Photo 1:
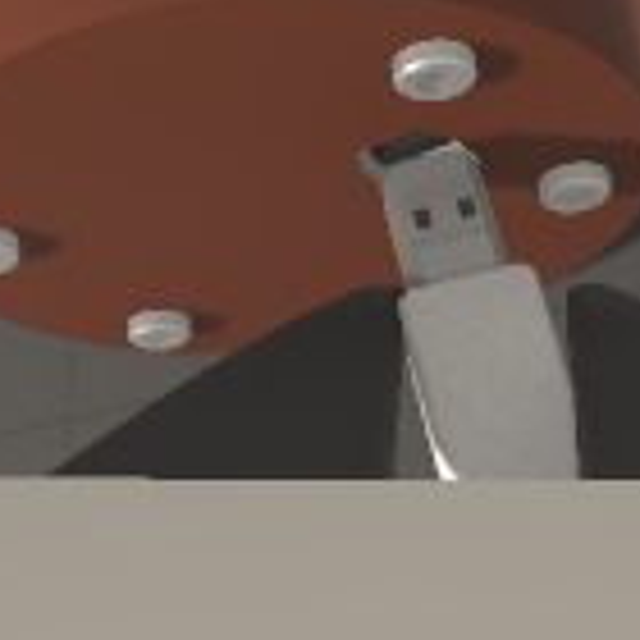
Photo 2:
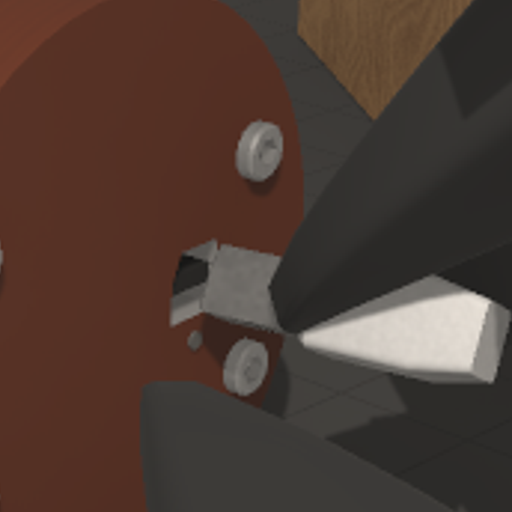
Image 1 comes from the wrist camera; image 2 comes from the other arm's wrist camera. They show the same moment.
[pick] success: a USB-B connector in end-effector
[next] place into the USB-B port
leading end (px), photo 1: (429, 177)
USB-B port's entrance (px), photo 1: (412, 159)
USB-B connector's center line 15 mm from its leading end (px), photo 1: (476, 337)
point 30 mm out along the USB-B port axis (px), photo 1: (453, 509)
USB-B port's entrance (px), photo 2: (196, 281)
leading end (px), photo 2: (221, 282)
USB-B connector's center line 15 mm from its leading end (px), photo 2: (353, 311)
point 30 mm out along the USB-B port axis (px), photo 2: (444, 357)
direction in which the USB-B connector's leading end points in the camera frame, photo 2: [-0.84, -0.23, 0.49]
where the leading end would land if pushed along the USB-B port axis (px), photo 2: (204, 277)
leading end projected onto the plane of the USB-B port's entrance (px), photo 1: (426, 153)
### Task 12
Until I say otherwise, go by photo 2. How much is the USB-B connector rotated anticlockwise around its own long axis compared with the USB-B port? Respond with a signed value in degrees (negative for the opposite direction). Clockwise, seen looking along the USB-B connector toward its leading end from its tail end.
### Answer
-28
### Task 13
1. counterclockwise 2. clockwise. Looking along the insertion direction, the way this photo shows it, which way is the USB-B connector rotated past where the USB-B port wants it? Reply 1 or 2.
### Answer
2
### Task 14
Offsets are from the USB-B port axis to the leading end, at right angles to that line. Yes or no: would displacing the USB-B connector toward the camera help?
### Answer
Yes
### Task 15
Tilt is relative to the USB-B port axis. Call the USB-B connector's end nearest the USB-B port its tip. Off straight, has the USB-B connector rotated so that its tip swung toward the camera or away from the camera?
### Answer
Toward the camera
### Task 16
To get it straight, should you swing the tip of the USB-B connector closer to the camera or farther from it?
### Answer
farther
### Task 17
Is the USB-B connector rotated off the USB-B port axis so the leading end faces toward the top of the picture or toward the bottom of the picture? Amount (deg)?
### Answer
down, 4 deg
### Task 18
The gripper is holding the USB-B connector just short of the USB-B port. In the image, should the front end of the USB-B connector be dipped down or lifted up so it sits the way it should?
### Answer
up
